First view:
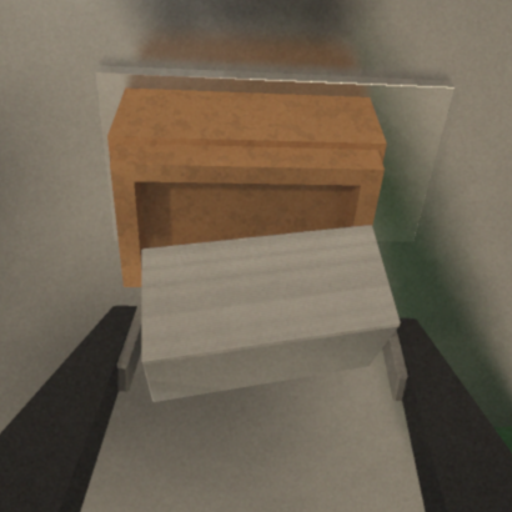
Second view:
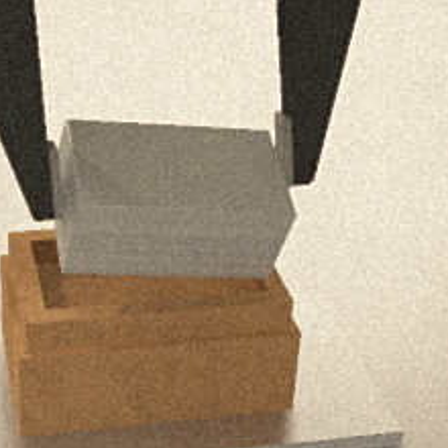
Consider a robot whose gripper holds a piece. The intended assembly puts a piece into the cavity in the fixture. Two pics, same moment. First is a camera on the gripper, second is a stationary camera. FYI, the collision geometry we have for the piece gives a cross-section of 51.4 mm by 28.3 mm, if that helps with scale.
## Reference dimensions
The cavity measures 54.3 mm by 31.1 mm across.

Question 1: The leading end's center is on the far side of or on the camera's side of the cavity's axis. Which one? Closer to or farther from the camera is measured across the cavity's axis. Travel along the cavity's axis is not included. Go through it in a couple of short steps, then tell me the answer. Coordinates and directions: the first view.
The first view: leading end at x=257, y=263, cavity at x=247, y=231
The second view: leading end at x=156, y=232, cavity at x=145, y=265
Let g be the gap along the axis, d the offset away from the first view's camera, and s the offset to the right in the first view
s ≈ 2.3 mm
In the first view it looks 7.7 mm out along the axis: 0.69 g + 0.72 d - 0.01 s = 7.7
In the second view it looks 8.1 mm out along the axis: 0.84 g - 0.52 d + 0.15 s = 8.1
Solving: g = 10.0 mm, d = 1.2 mm
Answer: far side

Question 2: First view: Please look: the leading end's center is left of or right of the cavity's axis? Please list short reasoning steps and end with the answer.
Leading end at x=257, y=263, cavity at x=247, y=231
Gap along the axis ≈ 9.9 mm
Pushed straight in, it lands at x=256, y=233
Its miss has a component of 8.9 px right
Scale that way ≈ 3.93 px/mm
Offset = 8.9 / 3.93 = 2.3 mm
Answer: right

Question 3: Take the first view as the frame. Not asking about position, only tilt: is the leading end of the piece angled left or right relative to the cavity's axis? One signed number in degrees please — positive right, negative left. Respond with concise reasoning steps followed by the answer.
Leading end at x=257, y=263
20 mm back along its center line: x=269, y=348
If it were straight, that would be at x=258, y=335
The difference has a component of 10.7 px right
At about 4.67 px/mm, that's 10.7 / 4.67 = 2.3 mm
Its back end leans asin(2.3 / 20) = 7° that way, so its leading end points left
Answer: -7

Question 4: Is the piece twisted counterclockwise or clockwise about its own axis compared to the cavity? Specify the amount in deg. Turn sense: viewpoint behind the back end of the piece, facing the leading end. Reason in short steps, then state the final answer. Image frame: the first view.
Across its leading end, its midline runs from x=148, y=276 to x=357, y=251
Matched to the cavity, that would run from x=148, y=276 to x=357, y=251
So it's rolled about 0°
Answer: 0°

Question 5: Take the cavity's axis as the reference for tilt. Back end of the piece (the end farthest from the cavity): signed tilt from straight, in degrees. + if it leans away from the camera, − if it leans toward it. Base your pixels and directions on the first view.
18°

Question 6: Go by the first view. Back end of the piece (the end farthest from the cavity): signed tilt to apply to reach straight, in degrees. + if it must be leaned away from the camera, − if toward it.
-18°

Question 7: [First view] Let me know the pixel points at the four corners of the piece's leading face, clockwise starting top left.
x=143, y=248, x=369, y=225, x=346, y=274, x=152, y=299

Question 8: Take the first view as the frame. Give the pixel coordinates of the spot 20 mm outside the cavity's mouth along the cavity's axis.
x=247, y=294

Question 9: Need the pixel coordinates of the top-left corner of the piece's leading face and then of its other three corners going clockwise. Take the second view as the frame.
x=50, y=187, x=241, y=195, x=265, y=277, x=62, y=273

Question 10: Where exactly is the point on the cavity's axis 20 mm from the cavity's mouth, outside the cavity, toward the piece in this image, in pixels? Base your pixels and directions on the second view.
x=148, y=195

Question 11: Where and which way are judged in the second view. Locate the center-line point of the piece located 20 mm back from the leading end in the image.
x=176, y=176

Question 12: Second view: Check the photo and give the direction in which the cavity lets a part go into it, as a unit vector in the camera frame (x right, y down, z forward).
[-0.03, 0.90, 0.44]

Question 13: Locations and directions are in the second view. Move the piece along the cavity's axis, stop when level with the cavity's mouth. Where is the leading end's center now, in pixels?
x=155, y=266
